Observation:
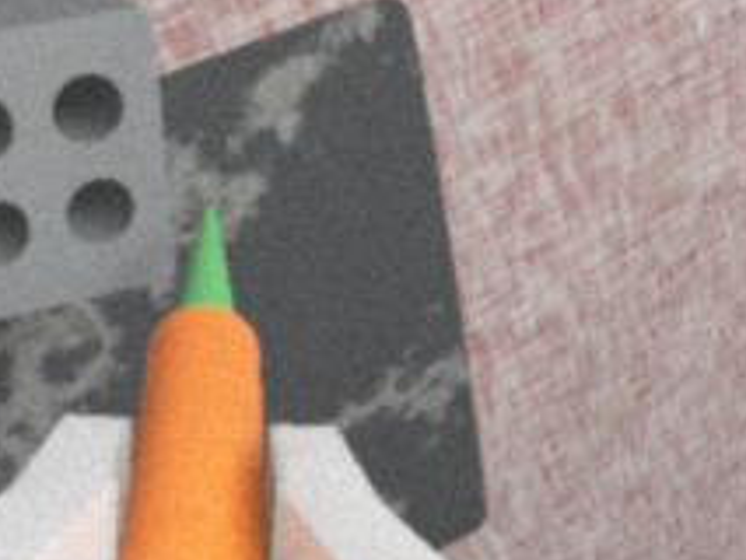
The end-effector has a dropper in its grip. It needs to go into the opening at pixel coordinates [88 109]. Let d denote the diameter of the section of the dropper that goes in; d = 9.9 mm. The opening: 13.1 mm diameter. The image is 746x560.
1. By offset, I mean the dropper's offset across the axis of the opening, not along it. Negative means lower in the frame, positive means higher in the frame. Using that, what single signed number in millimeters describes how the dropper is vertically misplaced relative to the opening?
-17.6 mm
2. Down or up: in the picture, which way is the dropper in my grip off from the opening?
down
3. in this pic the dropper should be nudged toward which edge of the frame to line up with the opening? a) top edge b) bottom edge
a
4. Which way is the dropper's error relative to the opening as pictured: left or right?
Right
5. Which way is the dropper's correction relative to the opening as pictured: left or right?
Left
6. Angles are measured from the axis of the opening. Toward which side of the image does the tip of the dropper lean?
Right
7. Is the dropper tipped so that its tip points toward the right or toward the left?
Its tip points toward the right.
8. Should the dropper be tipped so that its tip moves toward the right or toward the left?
Its tip should move toward the left.
